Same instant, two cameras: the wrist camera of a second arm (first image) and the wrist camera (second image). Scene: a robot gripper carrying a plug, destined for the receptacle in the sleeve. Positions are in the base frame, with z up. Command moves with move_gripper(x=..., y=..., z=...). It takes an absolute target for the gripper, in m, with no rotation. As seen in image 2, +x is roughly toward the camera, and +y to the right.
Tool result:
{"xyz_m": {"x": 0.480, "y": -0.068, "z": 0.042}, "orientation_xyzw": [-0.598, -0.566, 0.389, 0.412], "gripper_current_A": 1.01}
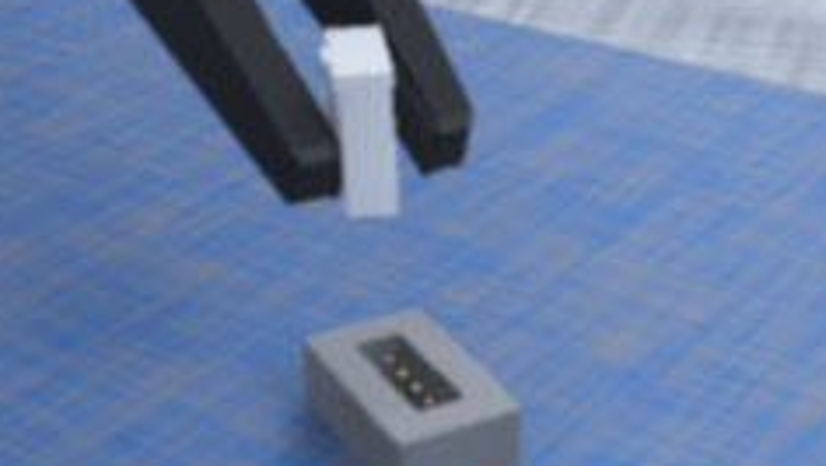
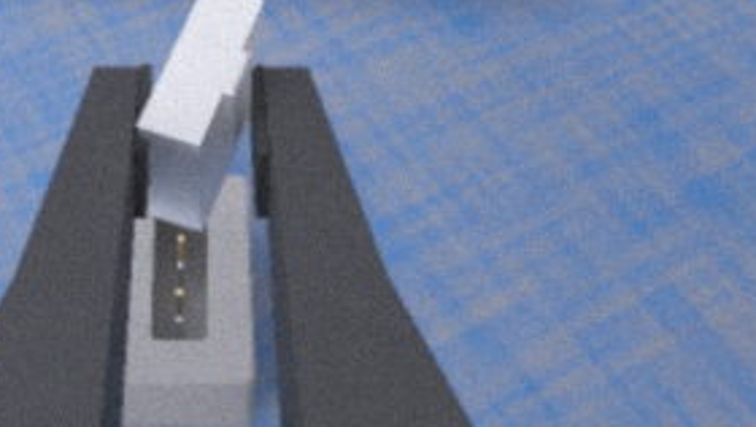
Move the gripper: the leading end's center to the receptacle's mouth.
move_gripper(x=0.477, y=-0.071, z=0.015)
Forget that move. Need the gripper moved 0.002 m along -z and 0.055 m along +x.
move_gripper(x=0.535, y=-0.068, z=0.040)
